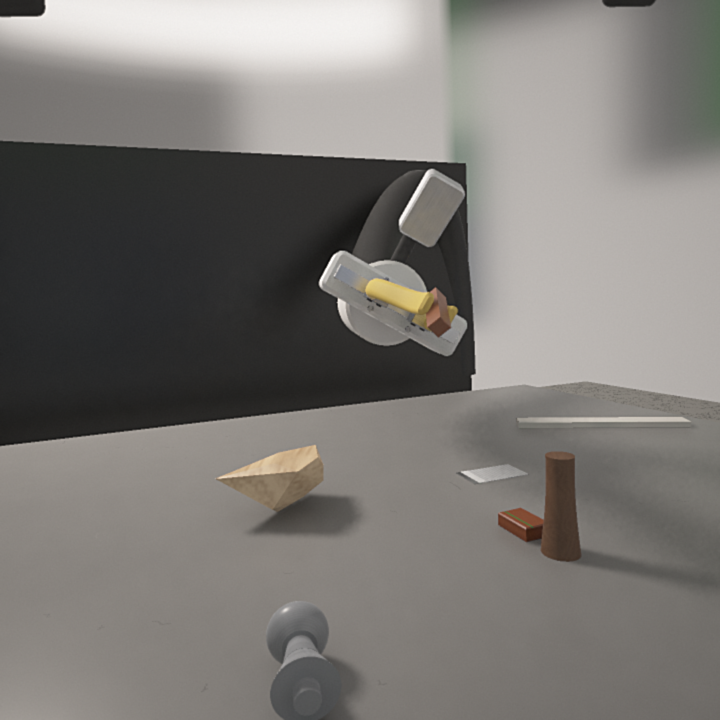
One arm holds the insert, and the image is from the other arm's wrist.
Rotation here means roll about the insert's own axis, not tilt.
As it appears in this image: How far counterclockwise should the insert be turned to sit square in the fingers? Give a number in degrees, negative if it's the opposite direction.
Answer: 15
